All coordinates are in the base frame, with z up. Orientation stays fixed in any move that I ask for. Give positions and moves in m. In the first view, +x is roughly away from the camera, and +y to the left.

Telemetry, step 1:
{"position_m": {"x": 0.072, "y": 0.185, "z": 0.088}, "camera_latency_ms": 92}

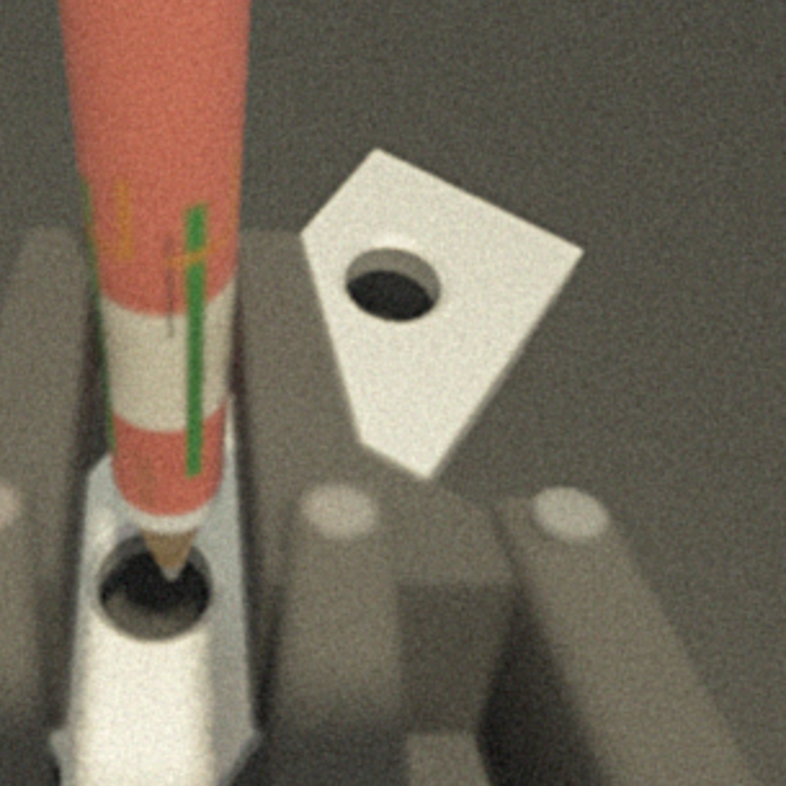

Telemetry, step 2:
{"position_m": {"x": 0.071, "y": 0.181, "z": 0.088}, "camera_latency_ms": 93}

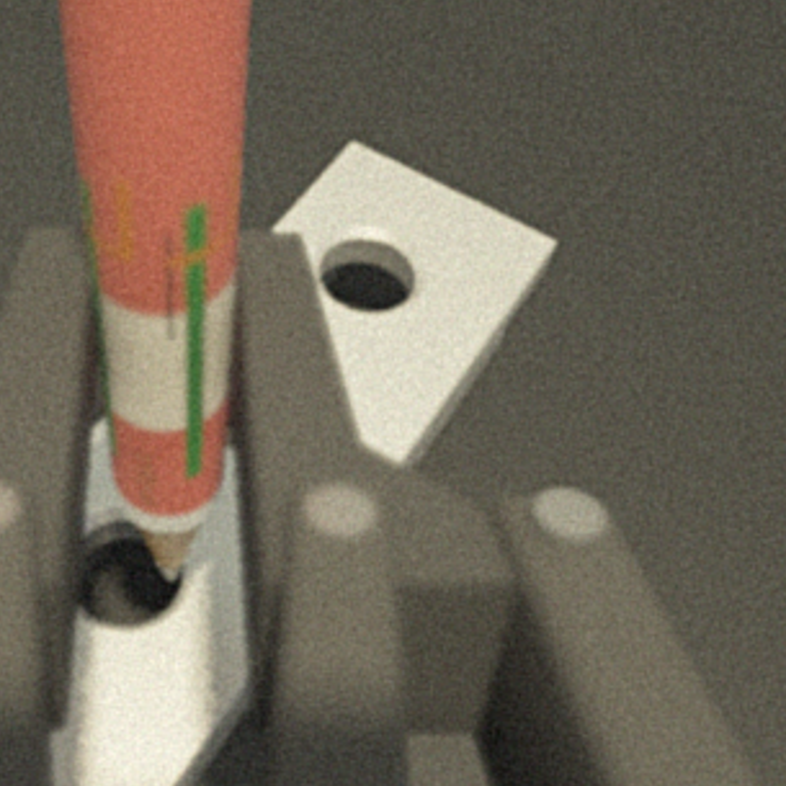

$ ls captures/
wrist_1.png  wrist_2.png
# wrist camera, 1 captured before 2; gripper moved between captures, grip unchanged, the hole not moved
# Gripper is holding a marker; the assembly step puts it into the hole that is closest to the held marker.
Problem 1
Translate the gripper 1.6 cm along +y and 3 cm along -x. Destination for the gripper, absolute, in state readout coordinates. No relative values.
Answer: {"x": 0.041, "y": 0.197, "z": 0.088}
